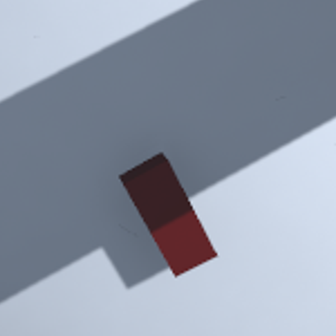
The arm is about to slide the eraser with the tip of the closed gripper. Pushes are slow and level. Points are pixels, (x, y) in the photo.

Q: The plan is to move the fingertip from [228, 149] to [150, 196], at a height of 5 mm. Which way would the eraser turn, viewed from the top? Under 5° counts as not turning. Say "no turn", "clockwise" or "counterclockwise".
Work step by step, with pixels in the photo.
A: In the photo, it goes mostly left.
The center of mass is at [168, 216].
The push's line passes above the center of mass.
Pushing left, above the center of mass, turns it counterclockwise.
Answer: counterclockwise
